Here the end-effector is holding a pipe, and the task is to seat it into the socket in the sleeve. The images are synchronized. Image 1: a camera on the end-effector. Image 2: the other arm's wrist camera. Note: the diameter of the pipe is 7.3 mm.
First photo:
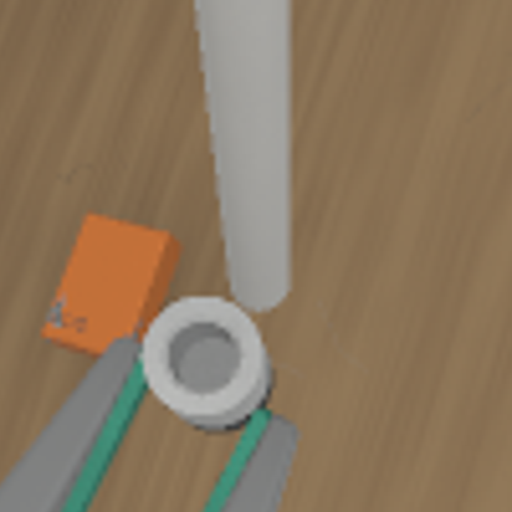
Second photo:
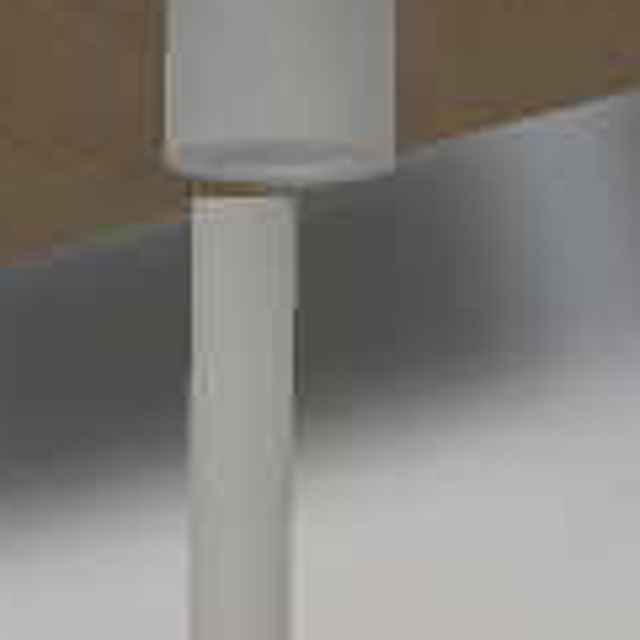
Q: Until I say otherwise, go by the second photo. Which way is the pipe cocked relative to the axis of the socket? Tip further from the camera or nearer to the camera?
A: nearer
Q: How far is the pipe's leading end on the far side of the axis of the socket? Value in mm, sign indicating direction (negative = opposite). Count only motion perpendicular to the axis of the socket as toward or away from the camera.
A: 11
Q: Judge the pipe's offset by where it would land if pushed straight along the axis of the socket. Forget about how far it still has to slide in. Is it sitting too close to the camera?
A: No
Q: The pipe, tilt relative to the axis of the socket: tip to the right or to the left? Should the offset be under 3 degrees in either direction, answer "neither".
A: neither
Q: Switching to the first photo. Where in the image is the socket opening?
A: [201, 355]
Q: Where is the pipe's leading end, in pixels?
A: [259, 282]
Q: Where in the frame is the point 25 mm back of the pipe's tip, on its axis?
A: [255, 216]
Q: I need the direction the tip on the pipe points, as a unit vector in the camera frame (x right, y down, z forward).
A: [0.02, 0.24, 0.97]
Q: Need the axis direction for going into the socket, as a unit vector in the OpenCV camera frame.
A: [0.07, 0.14, 0.99]
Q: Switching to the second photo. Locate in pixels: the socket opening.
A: [279, 163]
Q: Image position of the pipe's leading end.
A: [244, 199]
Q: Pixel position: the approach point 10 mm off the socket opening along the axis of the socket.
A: [277, 317]
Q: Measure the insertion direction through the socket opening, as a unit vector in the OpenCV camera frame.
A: [0.02, -1.00, 0.07]
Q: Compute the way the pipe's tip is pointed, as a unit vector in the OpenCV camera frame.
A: [0.01, -1.00, -0.05]
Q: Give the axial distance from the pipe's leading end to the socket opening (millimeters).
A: 1
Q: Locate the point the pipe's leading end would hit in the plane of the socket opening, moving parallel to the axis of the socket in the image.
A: [244, 192]
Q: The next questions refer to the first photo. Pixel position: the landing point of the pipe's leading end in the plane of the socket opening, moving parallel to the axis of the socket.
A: [259, 283]
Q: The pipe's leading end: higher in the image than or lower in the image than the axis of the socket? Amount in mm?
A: 9 mm higher
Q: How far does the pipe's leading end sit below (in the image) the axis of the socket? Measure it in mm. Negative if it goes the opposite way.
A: -9
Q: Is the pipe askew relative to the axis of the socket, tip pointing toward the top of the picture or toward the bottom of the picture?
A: down
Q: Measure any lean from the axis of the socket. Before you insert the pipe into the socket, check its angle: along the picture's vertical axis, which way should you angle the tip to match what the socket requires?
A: Up
